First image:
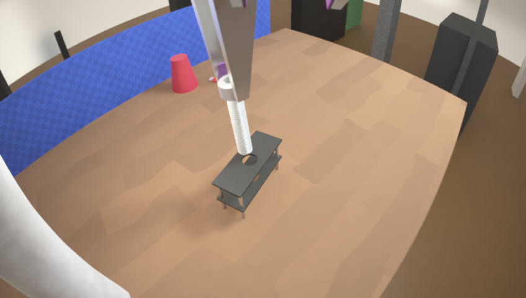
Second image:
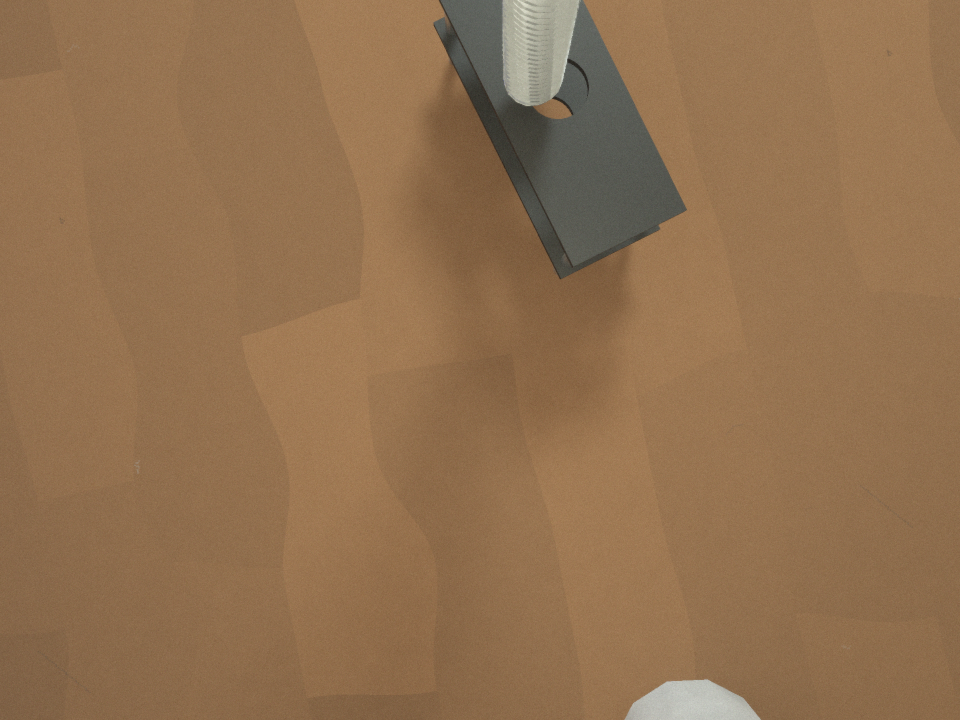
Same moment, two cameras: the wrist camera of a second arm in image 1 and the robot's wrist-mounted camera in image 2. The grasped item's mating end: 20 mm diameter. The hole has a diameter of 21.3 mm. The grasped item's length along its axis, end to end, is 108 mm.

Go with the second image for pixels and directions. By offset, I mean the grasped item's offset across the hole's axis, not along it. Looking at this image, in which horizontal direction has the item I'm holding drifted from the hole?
To the left.
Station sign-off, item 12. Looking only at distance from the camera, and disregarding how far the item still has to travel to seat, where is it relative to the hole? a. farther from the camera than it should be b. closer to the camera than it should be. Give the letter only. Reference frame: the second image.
b
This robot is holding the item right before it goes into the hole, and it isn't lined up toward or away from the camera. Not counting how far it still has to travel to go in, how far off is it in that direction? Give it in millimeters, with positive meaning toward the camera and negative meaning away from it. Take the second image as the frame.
+2.7 mm
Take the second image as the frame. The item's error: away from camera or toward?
Toward the camera.
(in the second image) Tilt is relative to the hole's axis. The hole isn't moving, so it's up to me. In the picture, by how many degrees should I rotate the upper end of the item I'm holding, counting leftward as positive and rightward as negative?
-2°
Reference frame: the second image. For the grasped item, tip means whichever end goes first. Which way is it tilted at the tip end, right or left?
right
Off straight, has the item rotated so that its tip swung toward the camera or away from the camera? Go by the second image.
Away from the camera
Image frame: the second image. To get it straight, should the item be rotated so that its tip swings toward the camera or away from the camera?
Toward the camera
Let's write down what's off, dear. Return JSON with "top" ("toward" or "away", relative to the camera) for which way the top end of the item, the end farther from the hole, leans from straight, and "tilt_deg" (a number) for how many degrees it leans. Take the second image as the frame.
{"top": "toward", "tilt_deg": 3}
